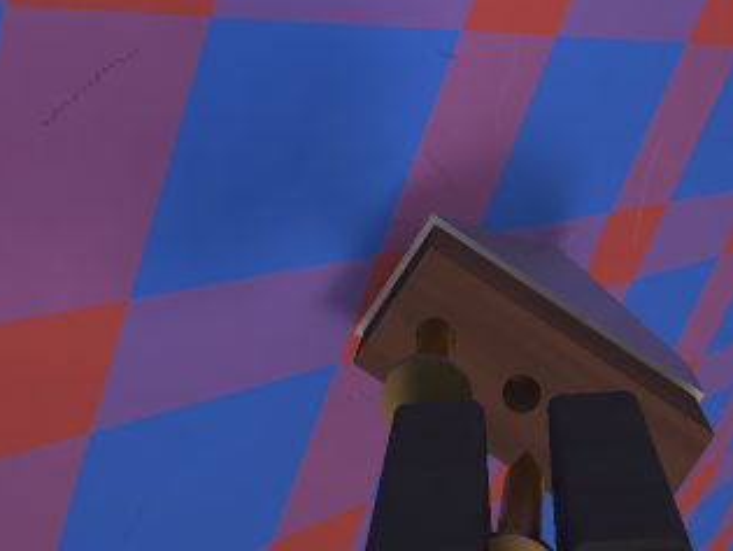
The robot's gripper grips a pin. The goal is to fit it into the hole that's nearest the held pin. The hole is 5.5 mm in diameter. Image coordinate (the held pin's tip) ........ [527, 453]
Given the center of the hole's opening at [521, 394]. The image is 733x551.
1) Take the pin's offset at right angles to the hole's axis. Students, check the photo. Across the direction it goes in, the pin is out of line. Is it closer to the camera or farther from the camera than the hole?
Farther
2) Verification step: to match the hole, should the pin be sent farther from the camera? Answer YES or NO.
NO
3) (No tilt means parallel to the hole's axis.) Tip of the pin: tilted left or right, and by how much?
Right by 5°
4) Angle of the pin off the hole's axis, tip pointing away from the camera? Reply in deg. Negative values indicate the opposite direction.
4
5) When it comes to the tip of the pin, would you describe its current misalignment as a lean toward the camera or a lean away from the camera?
Away
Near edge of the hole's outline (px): [519, 374]
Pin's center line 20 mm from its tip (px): [518, 542]
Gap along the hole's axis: 7.9 mm
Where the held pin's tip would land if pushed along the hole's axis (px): [524, 422]
